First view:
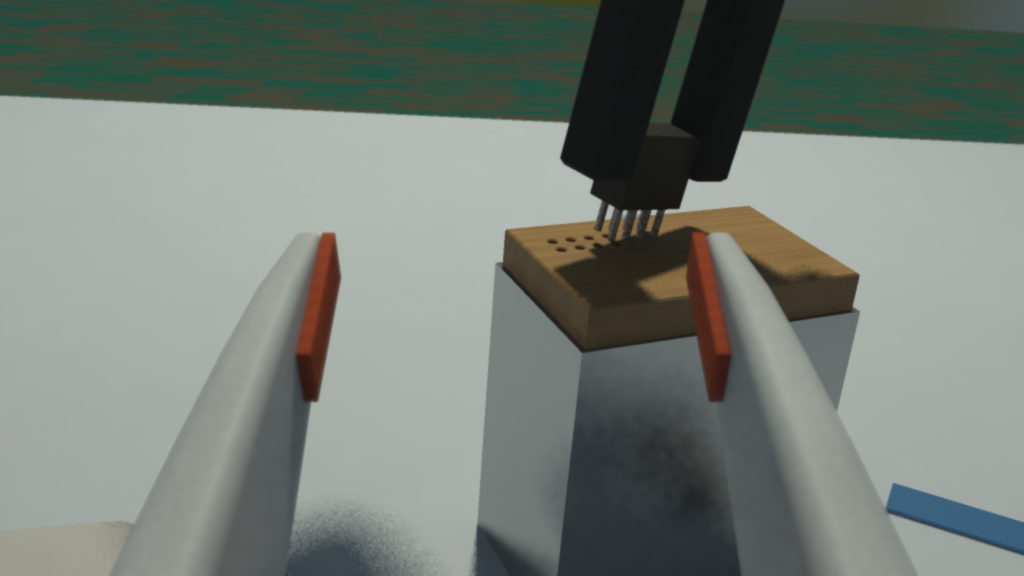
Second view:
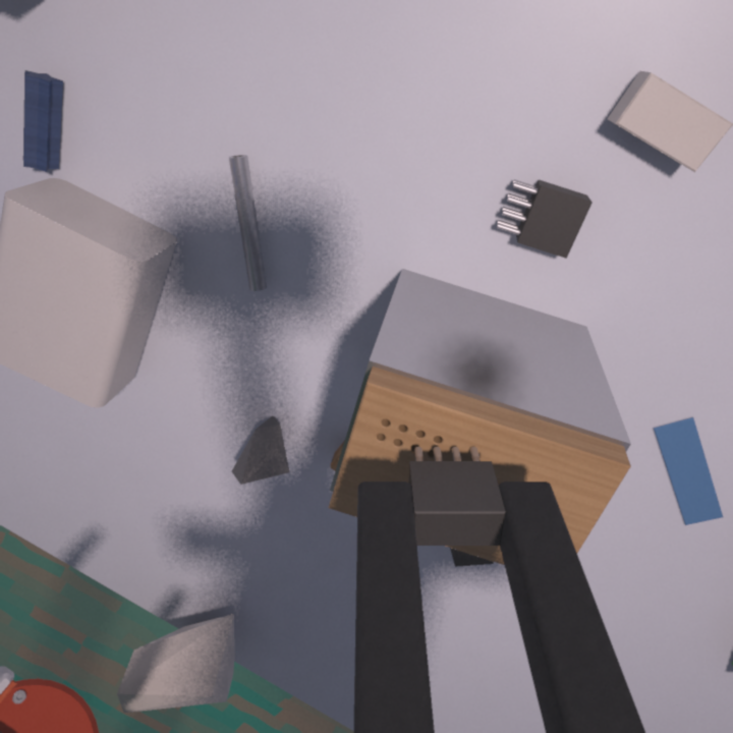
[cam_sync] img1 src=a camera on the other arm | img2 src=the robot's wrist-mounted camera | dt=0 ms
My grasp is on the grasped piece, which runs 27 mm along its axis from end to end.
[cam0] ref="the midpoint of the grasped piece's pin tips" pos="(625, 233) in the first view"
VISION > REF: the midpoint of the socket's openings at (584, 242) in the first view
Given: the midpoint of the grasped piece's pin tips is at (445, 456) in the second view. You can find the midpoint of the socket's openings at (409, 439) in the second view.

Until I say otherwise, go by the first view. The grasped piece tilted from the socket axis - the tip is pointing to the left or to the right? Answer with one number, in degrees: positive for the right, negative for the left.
-9
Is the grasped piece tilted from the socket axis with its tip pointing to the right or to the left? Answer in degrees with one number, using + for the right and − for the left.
-9
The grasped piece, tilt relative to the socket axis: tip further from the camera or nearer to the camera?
nearer
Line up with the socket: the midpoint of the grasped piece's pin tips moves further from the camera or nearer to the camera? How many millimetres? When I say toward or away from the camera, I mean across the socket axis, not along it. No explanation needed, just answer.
nearer, 4.9 mm
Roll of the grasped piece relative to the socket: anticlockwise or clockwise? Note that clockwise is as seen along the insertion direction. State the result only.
anticlockwise
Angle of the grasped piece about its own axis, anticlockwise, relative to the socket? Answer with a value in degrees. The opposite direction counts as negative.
+15
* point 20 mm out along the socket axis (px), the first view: (592, 166)
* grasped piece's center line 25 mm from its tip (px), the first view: (653, 138)
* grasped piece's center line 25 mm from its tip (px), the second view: (457, 522)
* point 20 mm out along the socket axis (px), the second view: (400, 483)
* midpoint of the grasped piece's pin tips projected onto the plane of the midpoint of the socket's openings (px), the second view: (445, 453)
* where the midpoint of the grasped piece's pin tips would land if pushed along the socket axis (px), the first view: (625, 239)
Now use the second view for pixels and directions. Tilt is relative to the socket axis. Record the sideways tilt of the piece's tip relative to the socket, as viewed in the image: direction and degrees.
Left, 10°
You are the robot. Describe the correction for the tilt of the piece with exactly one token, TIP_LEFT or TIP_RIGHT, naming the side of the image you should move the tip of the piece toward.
TIP_RIGHT
